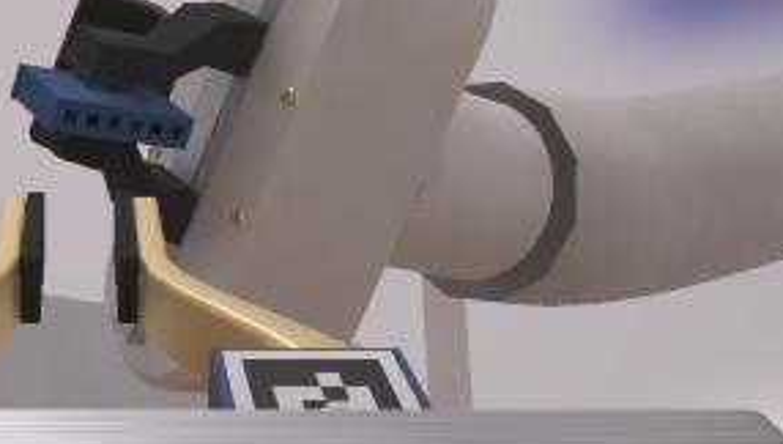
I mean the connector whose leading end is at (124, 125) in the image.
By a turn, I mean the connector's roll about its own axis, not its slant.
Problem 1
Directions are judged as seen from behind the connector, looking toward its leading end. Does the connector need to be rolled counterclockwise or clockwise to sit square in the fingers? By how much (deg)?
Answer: 4° counterclockwise
